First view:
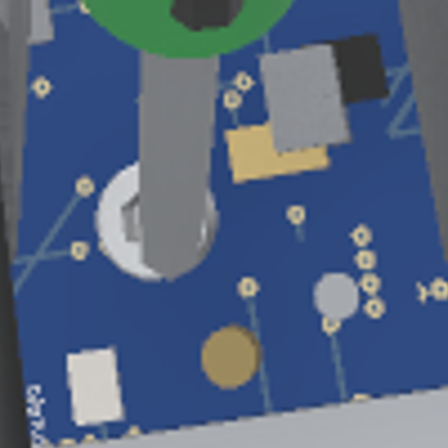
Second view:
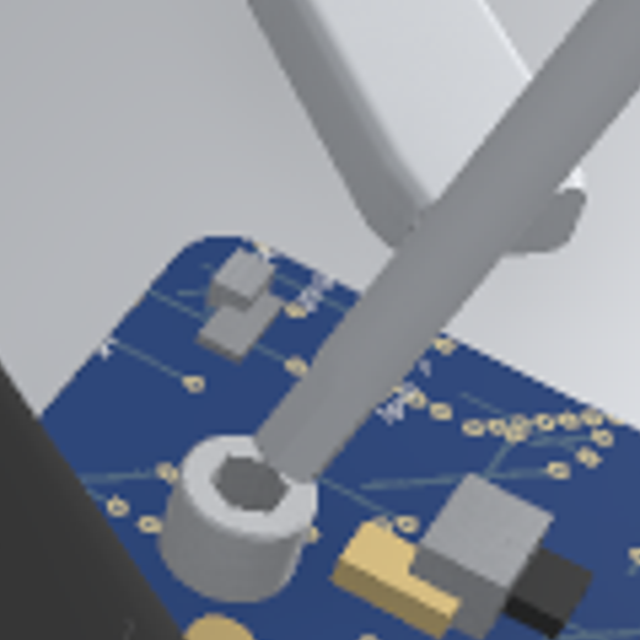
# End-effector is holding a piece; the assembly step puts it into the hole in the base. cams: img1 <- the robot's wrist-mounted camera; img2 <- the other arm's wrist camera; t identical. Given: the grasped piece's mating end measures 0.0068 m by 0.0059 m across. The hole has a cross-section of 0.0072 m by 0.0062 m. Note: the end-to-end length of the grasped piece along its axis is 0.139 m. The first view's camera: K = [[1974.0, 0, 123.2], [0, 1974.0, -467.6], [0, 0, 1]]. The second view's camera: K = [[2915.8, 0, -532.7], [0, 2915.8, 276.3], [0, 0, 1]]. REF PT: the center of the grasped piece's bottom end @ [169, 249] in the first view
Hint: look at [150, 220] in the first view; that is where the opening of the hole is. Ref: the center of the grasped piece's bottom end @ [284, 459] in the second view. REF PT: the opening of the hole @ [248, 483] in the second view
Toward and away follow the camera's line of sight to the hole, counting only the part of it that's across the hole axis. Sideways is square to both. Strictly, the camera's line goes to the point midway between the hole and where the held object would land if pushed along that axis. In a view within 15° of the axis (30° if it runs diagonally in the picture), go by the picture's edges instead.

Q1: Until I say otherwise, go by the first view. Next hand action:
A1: Swing the piece's tail end 9 degrees left and 20 degrees down in the image, pivoting on its tip. Twist it 7 degrees counterclockwise, as seen from its tail end. Move the piece 3 mm left and 3 mm up in the image. Then slide it straight in.
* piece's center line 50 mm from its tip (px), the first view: [180, 45]
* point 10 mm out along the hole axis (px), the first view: [135, 221]
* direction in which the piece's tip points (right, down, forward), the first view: [0.00, 0.63, 0.78]
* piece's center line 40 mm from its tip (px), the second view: [570, 102]
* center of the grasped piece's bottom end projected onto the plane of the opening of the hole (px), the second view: [262, 521]
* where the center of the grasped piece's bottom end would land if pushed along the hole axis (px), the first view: [181, 247]
